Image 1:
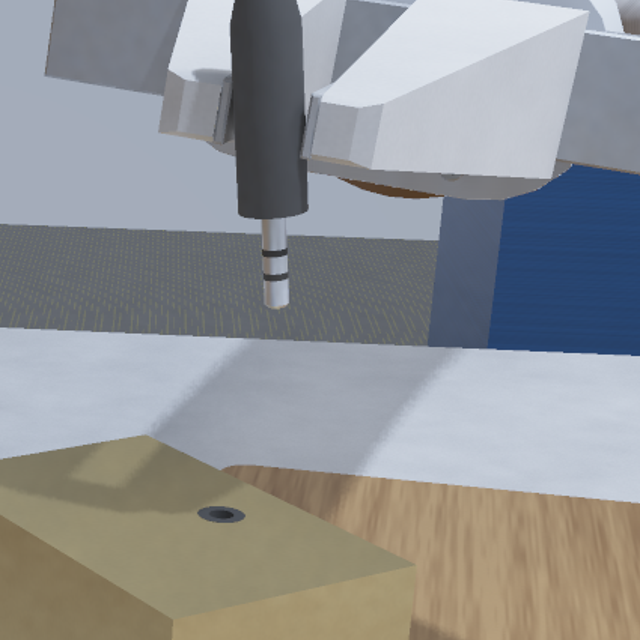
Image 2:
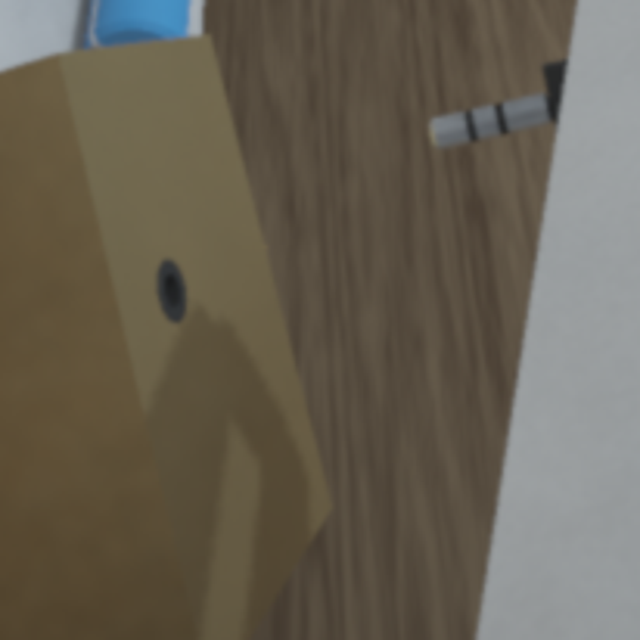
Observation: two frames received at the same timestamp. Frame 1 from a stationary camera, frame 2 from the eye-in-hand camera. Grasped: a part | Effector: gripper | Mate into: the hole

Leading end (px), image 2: [432, 135]
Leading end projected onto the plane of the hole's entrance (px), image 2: [152, 215]
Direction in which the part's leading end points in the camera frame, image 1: [0.11, 0.94, 0.34]
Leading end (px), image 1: [277, 306]
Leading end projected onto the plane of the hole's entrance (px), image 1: [258, 533]

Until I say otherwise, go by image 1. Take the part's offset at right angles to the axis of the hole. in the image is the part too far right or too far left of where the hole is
too far right

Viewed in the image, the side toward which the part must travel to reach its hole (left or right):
Left
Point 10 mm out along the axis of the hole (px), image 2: [250, 269]
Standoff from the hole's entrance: 0.0352 m
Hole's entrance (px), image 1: [221, 514]
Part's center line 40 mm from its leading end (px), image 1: [265, 25]

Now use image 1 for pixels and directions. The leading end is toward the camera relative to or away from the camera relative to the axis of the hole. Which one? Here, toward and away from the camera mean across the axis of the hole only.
Toward
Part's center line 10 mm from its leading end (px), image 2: [517, 115]
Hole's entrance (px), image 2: [171, 290]
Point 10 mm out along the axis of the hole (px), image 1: [225, 453]

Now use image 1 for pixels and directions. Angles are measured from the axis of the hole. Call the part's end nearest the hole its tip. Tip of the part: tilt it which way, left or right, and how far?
6.5° to the left
